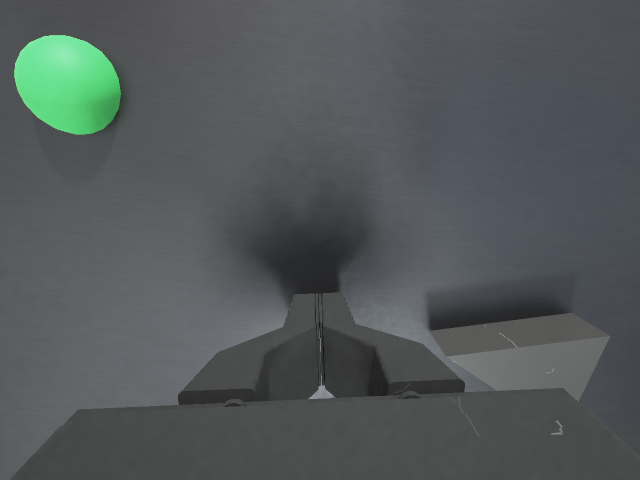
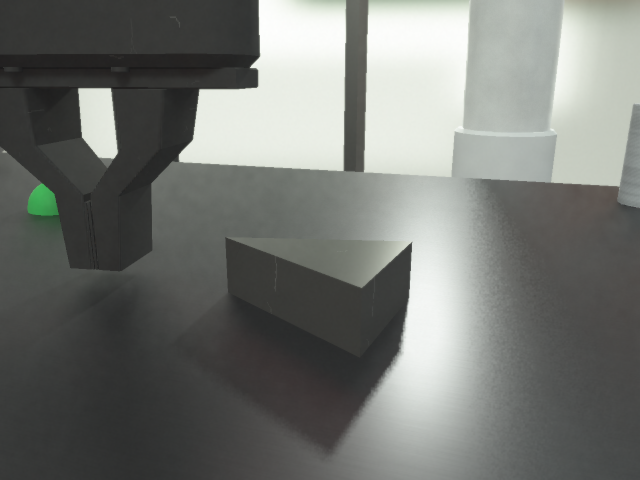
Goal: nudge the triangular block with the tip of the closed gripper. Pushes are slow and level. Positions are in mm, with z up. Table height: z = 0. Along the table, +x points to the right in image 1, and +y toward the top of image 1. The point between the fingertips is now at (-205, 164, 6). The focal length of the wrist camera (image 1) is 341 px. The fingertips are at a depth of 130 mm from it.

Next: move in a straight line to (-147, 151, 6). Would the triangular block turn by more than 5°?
No.

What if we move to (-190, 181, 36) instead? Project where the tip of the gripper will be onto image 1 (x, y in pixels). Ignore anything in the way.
(373, 315)

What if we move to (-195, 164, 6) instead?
(345, 321)

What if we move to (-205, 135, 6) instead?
(319, 387)

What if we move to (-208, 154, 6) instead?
(310, 343)
